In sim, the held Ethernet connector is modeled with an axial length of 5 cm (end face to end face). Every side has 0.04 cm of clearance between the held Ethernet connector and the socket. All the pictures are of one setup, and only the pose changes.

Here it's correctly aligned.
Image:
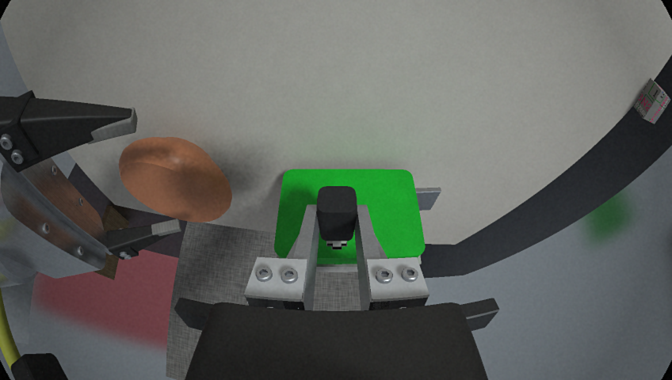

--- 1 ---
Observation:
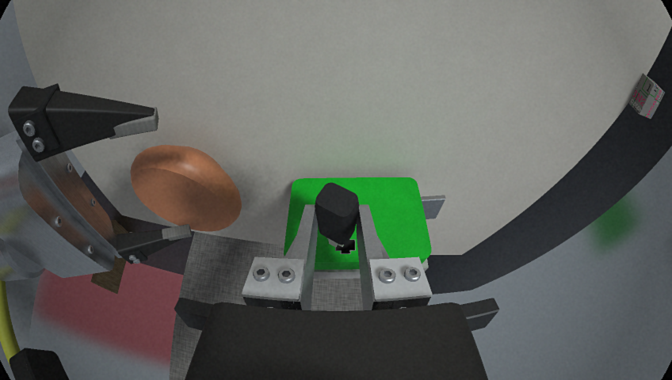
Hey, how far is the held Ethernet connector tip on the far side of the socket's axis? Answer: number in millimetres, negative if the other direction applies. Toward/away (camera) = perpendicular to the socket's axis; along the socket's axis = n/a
+1.2
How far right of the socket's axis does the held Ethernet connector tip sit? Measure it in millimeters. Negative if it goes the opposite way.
-5.3
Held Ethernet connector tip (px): (336, 238)
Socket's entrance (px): (345, 245)

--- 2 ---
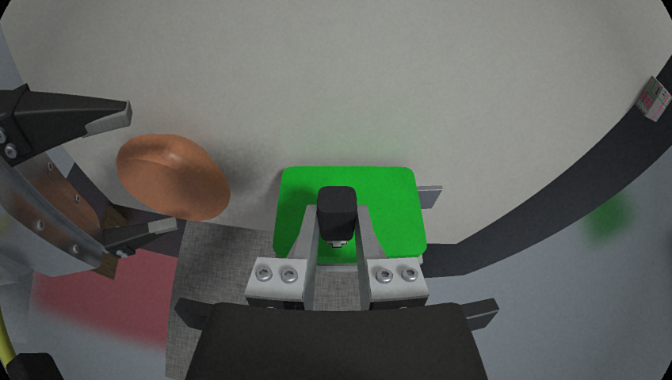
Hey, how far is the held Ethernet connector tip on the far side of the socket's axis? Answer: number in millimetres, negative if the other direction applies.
+0.2
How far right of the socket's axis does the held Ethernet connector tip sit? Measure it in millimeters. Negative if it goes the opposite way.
0.0
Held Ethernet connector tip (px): (336, 238)
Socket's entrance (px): (336, 238)

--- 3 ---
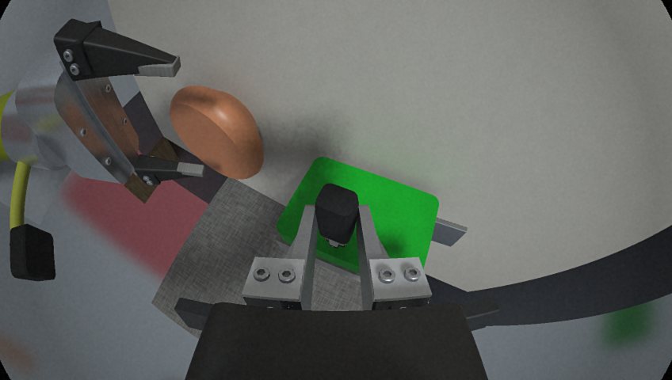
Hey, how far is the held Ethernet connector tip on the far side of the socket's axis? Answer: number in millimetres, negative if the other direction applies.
-0.3
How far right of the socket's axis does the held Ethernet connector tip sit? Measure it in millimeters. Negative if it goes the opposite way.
0.0
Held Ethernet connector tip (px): (336, 238)
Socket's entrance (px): (336, 238)

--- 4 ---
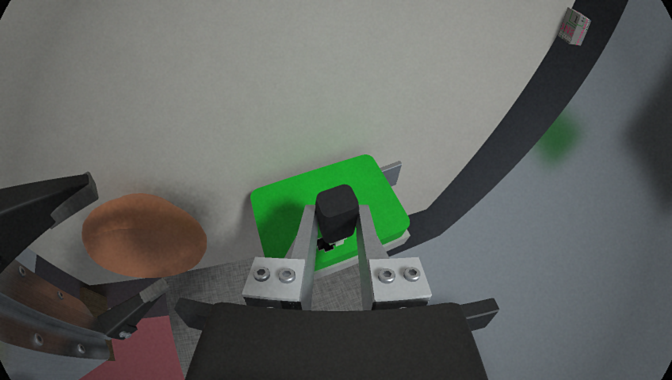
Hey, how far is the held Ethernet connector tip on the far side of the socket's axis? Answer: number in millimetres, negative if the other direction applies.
+1.6
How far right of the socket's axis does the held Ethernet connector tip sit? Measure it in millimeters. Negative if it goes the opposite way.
+6.5
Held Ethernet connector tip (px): (336, 237)
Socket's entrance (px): (326, 242)

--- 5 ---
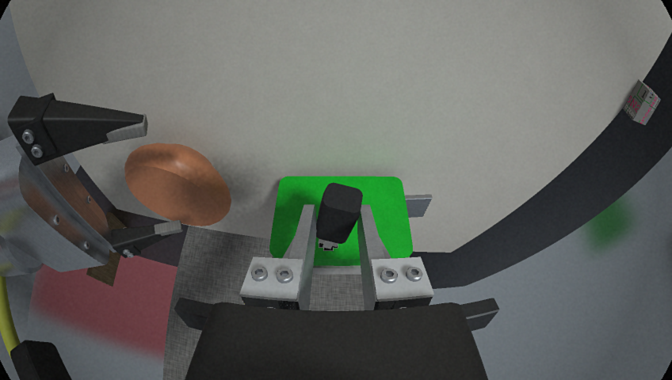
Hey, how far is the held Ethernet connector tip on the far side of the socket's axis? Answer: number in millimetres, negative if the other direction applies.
-3.6
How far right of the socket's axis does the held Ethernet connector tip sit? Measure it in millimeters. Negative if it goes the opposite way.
+0.1
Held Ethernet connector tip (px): (328, 240)
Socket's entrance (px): (328, 242)

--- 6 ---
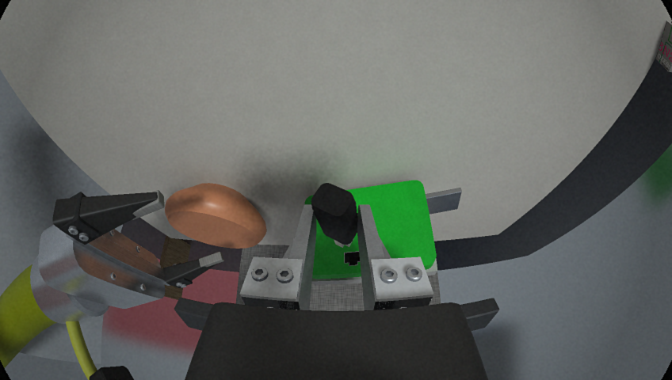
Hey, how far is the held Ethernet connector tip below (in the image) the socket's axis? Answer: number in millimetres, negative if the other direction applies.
-5.5
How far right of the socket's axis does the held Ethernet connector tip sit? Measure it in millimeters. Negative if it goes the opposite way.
-0.2
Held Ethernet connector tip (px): (343, 238)
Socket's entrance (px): (353, 257)
